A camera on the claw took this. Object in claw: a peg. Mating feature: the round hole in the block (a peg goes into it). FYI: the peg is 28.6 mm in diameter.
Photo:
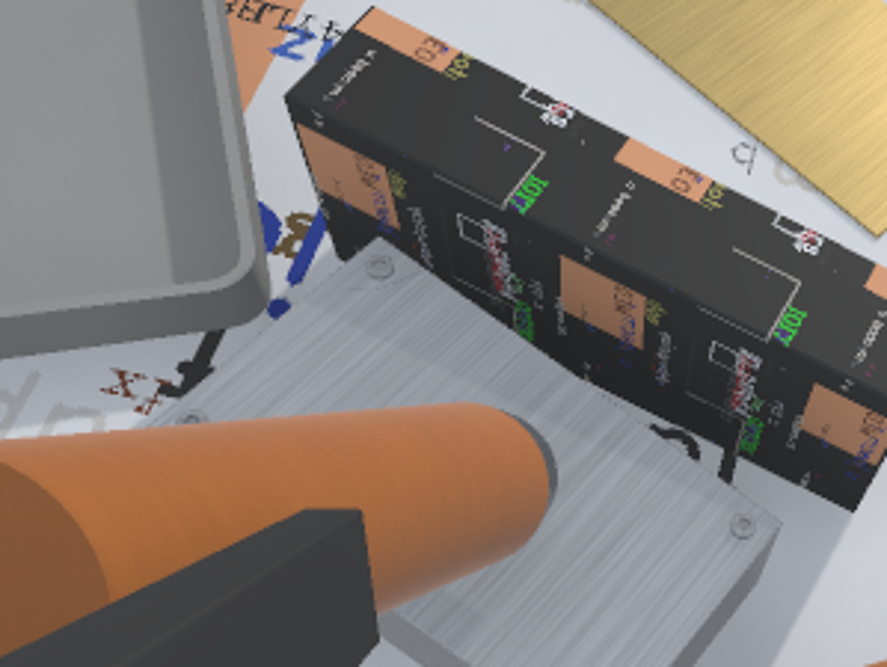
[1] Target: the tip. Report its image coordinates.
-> (465, 485)

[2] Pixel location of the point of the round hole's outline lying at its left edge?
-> (386, 495)

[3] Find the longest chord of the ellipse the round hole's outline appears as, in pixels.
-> 172

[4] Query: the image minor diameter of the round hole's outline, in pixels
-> 146

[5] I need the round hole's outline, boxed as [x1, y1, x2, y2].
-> [386, 406, 557, 554]

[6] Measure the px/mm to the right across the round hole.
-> 6.0

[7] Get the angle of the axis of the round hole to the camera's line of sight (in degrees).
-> 23

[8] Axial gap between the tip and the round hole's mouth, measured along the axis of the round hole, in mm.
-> 9.7 mm

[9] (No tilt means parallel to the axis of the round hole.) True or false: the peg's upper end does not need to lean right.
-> false

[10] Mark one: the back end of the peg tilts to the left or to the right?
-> left

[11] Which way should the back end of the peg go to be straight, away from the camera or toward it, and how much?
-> Away from the camera, 24 degrees.

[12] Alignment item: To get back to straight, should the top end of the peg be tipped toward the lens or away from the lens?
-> The top end should be tipped 24° away from the lens.

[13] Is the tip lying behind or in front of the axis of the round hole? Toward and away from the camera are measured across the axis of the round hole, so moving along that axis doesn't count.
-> in front

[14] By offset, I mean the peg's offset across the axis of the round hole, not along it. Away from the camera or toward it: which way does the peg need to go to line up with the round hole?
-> away
